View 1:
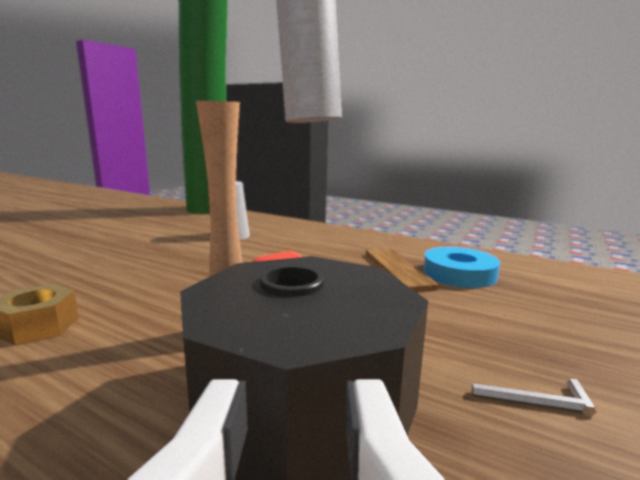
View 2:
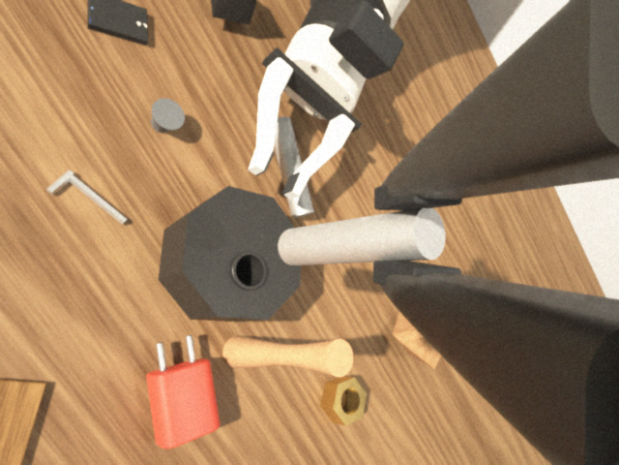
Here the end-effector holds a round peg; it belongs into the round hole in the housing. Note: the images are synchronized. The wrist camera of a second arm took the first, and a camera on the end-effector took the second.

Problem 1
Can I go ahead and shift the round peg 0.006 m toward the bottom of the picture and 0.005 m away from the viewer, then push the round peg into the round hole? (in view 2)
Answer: Not yet. Tilt the round peg's rear end 7° toward the top of the picture, pivoting on its tip. Then make that move, and slide it straight in.
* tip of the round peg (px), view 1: (313, 119)
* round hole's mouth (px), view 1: (292, 276)
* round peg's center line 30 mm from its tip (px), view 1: (307, 25)
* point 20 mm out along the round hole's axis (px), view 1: (292, 226)
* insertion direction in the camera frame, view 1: [-0.02, 0.96, 0.28]
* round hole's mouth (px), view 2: (250, 270)
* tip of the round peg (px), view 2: (293, 247)
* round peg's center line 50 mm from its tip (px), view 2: (363, 239)
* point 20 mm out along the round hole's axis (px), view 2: (266, 266)
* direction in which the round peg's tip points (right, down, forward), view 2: [-0.63, 0.09, 0.77]
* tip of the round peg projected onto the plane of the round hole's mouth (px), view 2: (241, 263)
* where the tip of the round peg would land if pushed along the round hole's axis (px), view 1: (311, 277)
